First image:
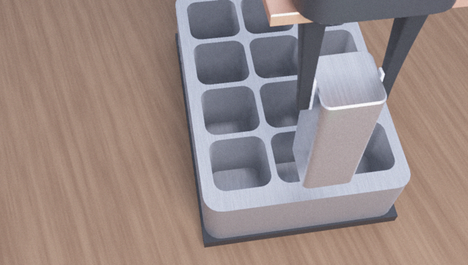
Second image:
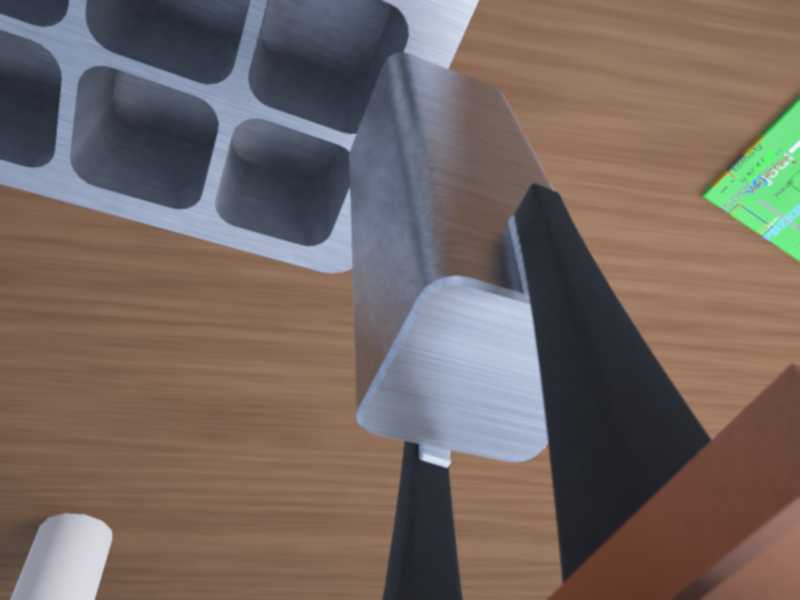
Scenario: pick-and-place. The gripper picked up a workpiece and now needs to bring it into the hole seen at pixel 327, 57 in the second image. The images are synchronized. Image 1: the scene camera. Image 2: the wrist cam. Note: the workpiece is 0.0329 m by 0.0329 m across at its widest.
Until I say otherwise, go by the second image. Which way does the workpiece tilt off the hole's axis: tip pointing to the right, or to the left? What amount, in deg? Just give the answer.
right, 1°
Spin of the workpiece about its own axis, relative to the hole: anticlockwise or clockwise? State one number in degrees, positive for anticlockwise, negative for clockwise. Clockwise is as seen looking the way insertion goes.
0
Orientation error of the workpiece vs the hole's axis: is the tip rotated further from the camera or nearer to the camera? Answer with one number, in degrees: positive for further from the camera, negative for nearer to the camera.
-1
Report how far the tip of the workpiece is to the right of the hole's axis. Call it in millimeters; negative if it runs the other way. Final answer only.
23.5
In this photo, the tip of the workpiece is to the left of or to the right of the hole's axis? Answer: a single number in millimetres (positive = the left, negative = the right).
-23.5
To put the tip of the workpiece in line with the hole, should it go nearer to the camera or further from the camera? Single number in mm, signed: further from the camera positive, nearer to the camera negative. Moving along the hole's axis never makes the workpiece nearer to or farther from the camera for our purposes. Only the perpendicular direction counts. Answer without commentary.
-10.9
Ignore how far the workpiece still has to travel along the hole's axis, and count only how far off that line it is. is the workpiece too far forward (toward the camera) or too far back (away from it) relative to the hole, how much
too far back, 10.9 mm
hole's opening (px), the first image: (301, 155)
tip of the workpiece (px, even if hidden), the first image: (321, 163)
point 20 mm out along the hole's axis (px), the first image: (306, 140)
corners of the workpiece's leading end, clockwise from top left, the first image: (292, 145), (339, 138), (352, 181), (303, 188)
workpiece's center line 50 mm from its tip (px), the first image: (334, 120)
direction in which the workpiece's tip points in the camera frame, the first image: [-0.01, 0.51, 0.86]
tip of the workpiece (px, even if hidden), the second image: (425, 129)
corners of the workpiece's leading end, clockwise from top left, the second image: (392, 49), (507, 95), (454, 198), (347, 162)
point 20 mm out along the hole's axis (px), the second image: (327, 81)
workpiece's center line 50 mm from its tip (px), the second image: (452, 237)
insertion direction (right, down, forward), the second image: [-0.09, -0.62, 0.78]
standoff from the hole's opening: 35.7 mm
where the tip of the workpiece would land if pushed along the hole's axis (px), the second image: (411, 82)
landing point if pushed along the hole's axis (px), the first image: (313, 187)
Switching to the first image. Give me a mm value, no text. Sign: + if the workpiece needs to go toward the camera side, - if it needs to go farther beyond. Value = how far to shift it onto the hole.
-21.7
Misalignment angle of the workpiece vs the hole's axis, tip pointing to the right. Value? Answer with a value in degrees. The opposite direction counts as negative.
1
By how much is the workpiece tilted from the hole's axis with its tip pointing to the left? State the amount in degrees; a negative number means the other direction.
-1
